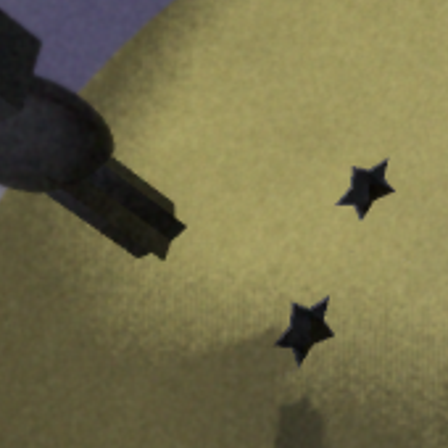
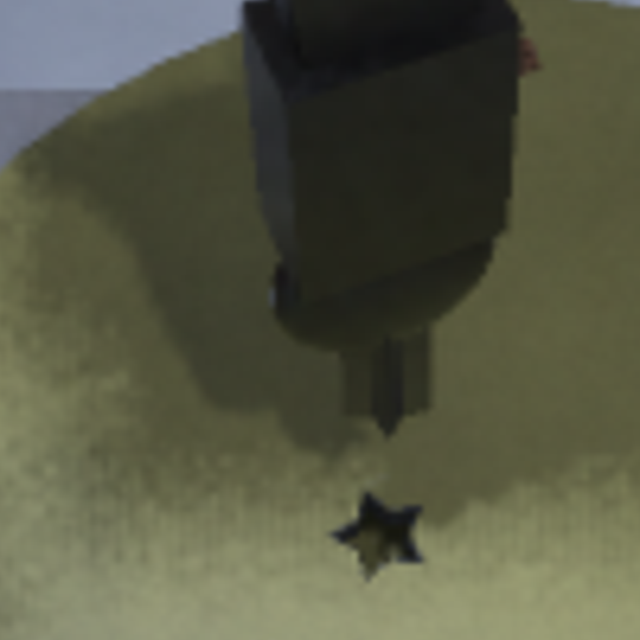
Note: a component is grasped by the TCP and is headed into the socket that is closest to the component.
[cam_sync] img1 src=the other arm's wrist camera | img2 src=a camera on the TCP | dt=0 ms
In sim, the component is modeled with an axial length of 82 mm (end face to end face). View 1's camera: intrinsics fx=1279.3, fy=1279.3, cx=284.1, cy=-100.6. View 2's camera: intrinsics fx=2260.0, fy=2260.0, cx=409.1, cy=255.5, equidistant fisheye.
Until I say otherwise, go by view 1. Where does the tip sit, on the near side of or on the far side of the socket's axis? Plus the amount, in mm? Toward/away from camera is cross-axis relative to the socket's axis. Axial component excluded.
0.4 mm to the near side
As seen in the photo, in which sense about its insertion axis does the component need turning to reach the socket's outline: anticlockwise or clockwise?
clockwise
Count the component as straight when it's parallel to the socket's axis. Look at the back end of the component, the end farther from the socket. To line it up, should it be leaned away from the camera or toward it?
Away
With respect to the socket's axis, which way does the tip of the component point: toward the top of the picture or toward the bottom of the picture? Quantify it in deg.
1 degree up
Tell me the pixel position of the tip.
(162, 235)
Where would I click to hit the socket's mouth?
(305, 329)
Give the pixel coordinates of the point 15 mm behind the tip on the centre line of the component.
(62, 162)
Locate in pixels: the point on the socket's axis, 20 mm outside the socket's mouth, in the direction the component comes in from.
(194, 240)
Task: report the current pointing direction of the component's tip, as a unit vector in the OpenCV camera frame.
[0.59, 0.61, 0.54]
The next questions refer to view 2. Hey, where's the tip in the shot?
(386, 402)
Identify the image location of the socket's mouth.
(381, 534)
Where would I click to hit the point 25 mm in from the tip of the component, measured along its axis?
(383, 234)
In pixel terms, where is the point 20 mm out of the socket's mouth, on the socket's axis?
(384, 441)
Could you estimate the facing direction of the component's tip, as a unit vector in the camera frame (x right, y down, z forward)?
[0.00, 0.50, 0.86]
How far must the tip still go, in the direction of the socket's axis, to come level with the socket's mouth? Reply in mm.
24.0 mm
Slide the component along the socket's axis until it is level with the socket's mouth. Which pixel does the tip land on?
(381, 517)
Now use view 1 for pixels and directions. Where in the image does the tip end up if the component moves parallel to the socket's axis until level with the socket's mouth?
(299, 342)
